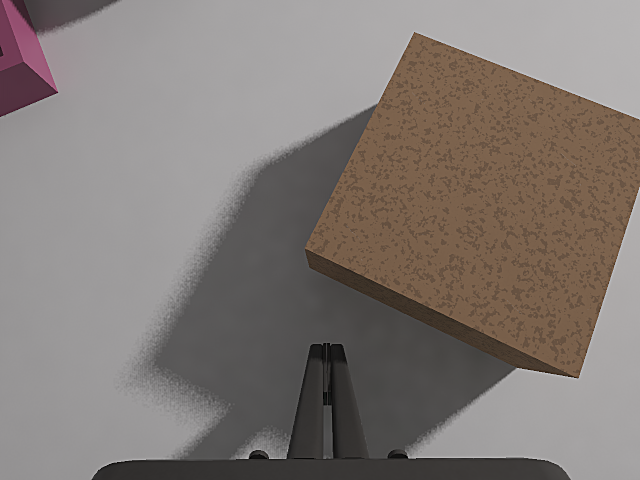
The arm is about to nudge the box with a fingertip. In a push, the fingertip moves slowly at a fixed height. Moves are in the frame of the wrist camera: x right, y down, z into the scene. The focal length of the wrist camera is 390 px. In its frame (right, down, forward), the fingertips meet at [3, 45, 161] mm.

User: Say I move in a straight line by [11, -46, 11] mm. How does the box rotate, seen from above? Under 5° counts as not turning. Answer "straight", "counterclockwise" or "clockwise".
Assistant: clockwise

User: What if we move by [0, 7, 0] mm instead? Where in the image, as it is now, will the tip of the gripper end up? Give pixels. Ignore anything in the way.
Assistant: [326, 365]

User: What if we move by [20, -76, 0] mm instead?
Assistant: [374, 164]

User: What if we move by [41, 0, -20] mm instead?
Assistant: [440, 364]

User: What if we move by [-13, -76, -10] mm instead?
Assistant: [292, 158]
